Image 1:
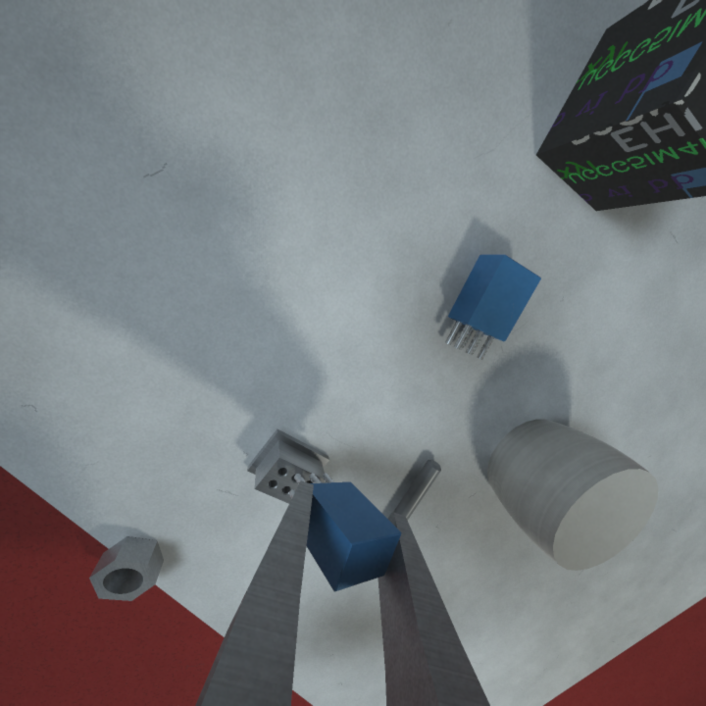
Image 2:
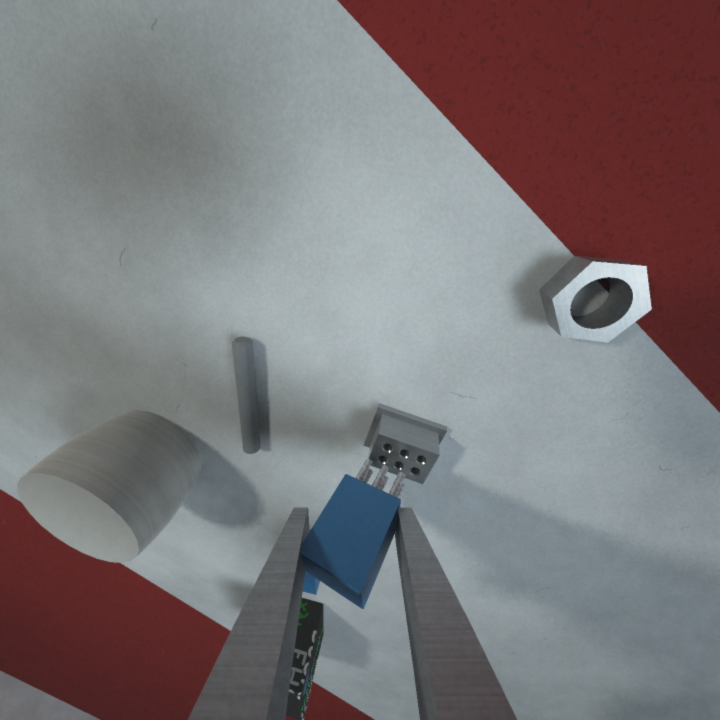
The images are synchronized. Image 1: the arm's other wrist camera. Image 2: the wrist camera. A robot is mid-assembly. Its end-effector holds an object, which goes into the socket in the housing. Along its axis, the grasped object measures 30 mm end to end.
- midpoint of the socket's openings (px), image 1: [291, 484]
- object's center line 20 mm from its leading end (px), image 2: [352, 537]
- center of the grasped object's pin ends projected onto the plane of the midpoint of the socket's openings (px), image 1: [308, 478]
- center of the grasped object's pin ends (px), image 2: [385, 472]
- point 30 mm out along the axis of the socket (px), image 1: [300, 582]
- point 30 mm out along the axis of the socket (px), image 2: [392, 566]
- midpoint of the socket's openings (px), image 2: [401, 459]
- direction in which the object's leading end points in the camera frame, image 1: [-0.56, -0.22, 0.80]
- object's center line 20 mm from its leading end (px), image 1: [345, 529]
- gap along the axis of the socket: 2.5 mm
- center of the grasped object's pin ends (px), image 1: [309, 483]
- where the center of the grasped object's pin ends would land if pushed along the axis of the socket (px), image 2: [386, 466]

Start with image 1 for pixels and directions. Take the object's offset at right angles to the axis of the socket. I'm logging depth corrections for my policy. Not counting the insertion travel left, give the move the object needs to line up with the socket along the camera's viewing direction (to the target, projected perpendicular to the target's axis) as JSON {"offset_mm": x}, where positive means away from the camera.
{"offset_mm": 1.1}

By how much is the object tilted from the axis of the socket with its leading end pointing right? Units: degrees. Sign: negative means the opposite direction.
-21

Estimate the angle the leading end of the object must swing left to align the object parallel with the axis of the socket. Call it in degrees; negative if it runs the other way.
-21

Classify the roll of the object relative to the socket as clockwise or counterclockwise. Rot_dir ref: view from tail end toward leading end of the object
counterclockwise

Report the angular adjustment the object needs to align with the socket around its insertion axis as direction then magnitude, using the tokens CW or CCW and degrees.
CW 16
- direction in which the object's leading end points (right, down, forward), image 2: [0.49, -0.55, 0.68]

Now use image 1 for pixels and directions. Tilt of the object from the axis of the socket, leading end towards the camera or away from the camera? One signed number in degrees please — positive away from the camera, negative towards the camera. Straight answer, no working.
1

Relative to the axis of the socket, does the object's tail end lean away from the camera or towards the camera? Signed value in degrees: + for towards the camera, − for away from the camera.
1

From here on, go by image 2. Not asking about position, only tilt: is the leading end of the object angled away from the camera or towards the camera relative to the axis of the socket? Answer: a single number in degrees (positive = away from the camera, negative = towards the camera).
-11

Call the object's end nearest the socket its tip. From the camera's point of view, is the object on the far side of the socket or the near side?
The far side

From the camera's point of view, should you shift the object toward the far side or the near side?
The near side
